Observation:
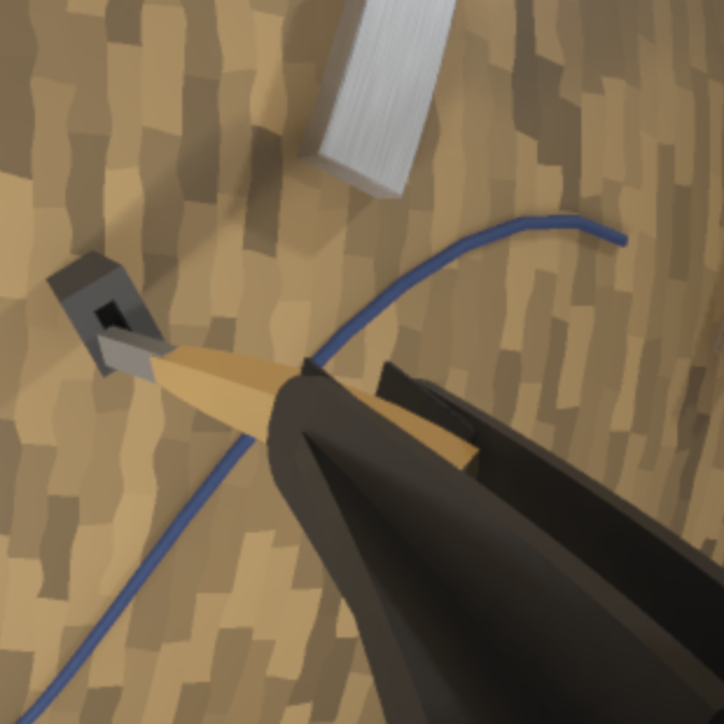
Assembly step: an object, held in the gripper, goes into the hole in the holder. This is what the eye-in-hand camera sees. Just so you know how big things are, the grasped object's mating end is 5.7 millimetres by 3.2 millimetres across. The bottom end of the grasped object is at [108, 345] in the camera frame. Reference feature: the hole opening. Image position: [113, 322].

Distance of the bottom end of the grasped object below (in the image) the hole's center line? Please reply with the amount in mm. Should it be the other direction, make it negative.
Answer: 3.7
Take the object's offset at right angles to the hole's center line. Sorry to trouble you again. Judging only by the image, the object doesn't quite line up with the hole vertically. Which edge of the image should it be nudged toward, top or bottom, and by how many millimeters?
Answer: Top, 3.7 mm
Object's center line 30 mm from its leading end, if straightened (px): [138, 386]
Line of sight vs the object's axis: 39°
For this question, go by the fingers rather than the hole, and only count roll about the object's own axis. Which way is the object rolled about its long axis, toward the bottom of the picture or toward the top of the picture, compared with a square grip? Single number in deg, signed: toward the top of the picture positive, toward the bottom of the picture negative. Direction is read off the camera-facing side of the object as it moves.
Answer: -24
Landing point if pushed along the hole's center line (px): [107, 344]
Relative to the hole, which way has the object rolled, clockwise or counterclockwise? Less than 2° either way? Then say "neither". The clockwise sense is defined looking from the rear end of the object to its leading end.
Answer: Clockwise
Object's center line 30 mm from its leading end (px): [235, 389]
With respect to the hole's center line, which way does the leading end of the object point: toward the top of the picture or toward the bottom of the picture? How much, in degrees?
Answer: Up, 1°
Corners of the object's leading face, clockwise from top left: [96, 334], [111, 325], [119, 356], [105, 364]
